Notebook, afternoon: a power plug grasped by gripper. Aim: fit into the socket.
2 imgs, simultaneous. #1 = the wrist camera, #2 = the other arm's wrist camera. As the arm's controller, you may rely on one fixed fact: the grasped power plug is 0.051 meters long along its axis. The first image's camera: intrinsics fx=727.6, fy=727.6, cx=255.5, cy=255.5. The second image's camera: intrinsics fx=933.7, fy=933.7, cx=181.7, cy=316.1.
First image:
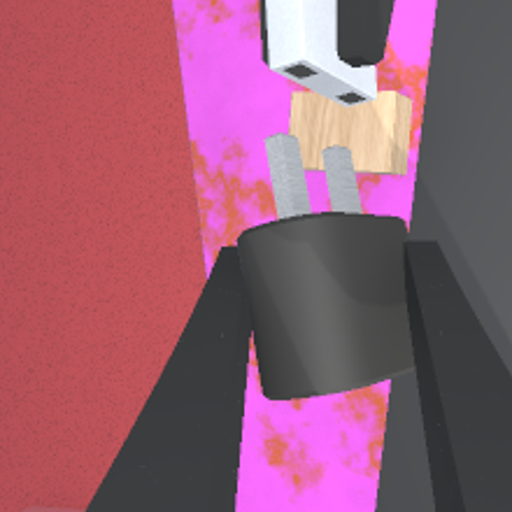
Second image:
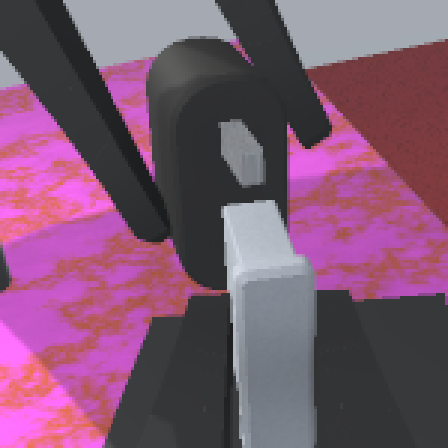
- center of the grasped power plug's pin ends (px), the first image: x=309, y=142
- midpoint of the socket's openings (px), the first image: x=327, y=85
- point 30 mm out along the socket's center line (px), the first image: x=336, y=220
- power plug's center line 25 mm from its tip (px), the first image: x=330, y=256
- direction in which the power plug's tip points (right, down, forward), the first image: [-0.17, -0.98, 0.11]
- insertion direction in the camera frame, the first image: [-0.05, -0.99, 0.13]
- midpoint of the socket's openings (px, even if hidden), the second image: x=252, y=286
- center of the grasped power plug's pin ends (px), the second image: x=255, y=226
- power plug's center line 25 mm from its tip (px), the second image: x=225, y=178
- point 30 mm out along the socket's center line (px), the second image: x=227, y=205
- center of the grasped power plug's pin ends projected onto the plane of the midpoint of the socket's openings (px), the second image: x=268, y=264
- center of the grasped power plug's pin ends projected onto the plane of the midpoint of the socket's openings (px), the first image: x=306, y=83

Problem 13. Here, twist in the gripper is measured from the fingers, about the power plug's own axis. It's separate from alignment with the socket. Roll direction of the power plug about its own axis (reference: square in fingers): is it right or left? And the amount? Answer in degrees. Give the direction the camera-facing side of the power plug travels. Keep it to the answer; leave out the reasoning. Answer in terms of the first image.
31° left

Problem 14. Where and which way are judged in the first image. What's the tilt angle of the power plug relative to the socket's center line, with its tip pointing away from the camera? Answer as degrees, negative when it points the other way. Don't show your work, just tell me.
-2

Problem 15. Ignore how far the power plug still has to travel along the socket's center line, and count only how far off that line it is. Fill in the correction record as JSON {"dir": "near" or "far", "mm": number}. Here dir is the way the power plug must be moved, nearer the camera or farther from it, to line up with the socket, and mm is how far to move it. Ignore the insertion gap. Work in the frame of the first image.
{"dir": "far", "mm": 2}

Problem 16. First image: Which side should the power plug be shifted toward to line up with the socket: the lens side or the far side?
the far side

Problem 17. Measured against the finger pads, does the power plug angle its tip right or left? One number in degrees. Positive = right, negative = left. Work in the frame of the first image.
-9

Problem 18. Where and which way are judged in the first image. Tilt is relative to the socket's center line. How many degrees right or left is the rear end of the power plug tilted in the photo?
6° right.

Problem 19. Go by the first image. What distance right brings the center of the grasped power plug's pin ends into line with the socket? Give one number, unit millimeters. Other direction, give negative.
+5

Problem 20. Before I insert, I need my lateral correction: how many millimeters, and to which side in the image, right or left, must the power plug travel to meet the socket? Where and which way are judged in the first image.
5 mm, right
